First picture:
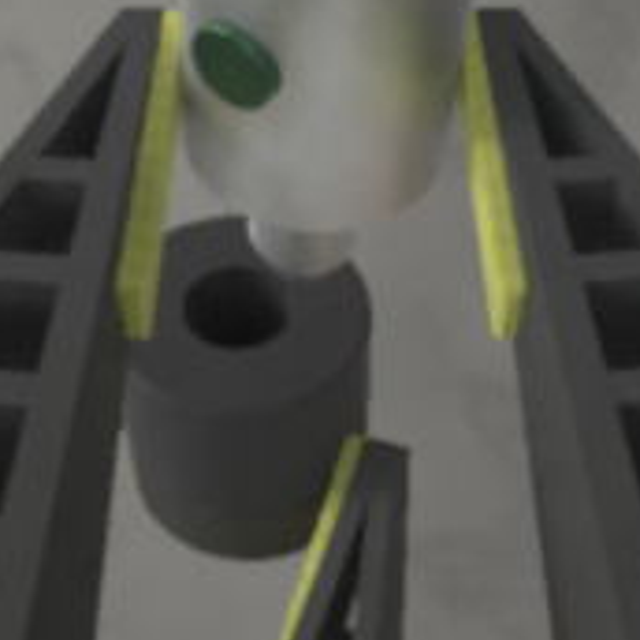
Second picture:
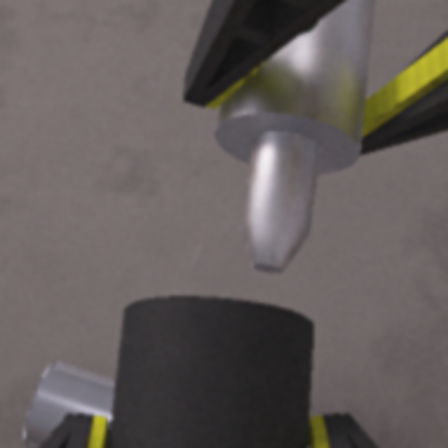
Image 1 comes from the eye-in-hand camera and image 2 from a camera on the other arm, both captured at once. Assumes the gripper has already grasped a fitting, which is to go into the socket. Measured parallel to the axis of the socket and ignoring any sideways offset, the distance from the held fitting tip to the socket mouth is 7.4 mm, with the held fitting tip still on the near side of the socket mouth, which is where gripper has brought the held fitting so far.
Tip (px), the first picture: (302, 265)
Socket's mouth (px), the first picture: (237, 307)
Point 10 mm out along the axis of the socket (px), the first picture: (231, 235)
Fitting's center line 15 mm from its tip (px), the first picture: (312, 151)
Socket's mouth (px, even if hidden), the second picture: (219, 318)
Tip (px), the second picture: (268, 268)
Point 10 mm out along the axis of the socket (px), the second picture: (225, 242)
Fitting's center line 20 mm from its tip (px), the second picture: (289, 128)
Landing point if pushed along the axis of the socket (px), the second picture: (264, 324)
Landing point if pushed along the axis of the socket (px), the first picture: (303, 316)
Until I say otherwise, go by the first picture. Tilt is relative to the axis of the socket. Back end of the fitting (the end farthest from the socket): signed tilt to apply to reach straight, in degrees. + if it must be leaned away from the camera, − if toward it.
4°
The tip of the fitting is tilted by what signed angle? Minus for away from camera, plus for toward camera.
-4°
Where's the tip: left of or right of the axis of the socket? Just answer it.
Right
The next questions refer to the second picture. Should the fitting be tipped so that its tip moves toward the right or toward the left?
Its tip should move toward the right.
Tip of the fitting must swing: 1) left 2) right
2
